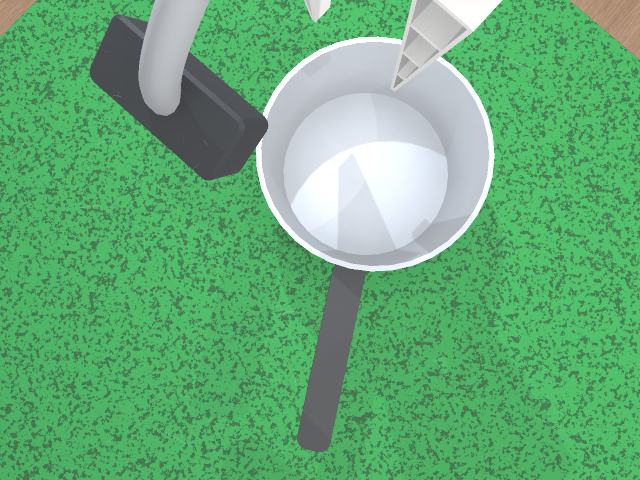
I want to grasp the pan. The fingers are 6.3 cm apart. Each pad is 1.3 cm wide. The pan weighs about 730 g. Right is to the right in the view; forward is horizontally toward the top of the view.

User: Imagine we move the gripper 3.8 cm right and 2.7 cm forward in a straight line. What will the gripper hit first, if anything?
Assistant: Nothing
